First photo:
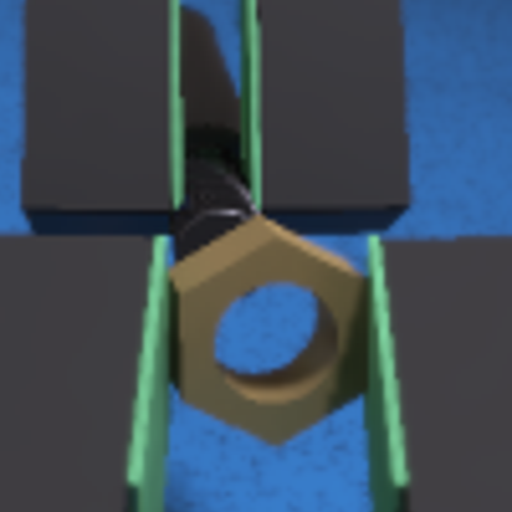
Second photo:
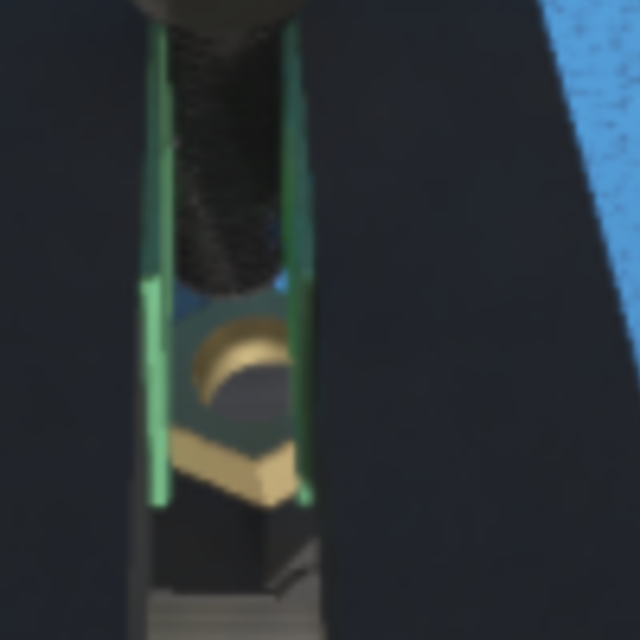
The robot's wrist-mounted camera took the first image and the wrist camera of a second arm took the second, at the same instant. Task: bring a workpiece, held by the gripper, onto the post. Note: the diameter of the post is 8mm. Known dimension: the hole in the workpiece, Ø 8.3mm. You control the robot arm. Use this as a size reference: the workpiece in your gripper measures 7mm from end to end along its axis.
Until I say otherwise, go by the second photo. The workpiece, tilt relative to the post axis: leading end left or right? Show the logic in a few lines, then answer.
Leading end at (253, 368)
10 mm back along its center line: (271, 431)
If it were straight, that would be at (253, 432)
The difference has a component of 17.6 px right
At about 14.33 px/mm, that's 17.6 / 14.33 = 1.2 mm
Its rear end leans asin(1.2 / 10) = 7° that way, so its leading end points left
=> Left

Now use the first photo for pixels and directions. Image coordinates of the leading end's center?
(257, 316)

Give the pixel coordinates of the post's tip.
(222, 257)

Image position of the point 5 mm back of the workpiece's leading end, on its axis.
(271, 336)

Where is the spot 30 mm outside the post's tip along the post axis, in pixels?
(246, 373)

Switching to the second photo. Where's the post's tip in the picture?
(227, 248)

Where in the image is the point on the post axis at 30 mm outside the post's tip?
(231, 456)

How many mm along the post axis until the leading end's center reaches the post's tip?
16.4 mm

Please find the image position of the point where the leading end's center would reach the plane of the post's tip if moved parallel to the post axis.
(254, 245)

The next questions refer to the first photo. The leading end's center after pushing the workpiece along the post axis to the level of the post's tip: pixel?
(243, 259)

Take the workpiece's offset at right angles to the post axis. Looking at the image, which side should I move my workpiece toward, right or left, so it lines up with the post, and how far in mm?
Left, 1.6 mm

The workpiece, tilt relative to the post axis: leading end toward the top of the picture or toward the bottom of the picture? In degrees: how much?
0°

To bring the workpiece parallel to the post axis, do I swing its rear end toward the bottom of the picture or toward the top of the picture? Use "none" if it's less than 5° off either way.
none
